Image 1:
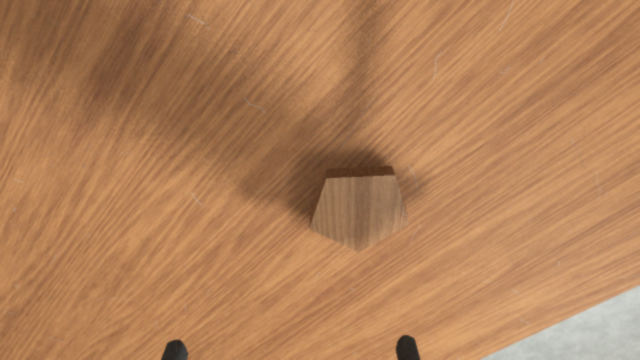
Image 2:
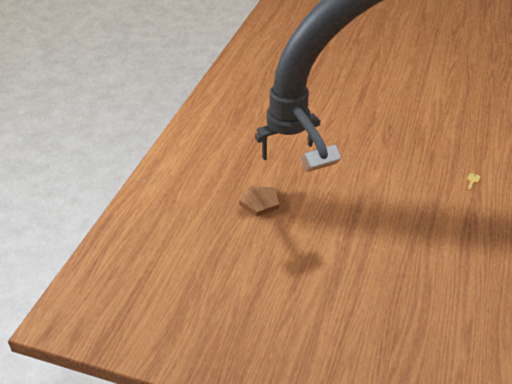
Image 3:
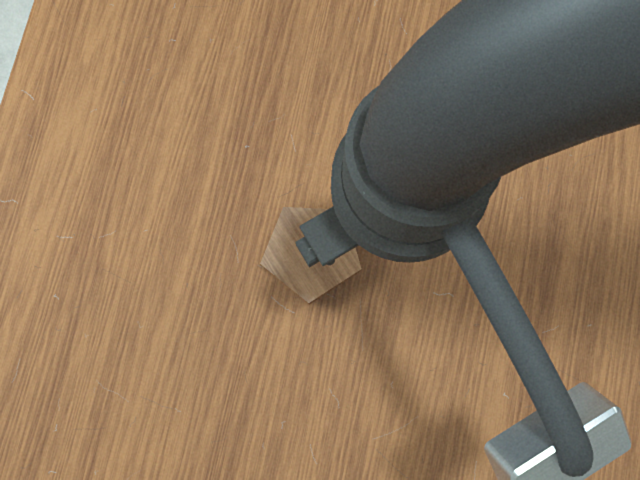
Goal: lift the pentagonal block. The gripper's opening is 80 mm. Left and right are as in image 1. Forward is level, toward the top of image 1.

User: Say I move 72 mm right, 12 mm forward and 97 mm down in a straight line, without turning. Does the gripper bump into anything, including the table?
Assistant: No.
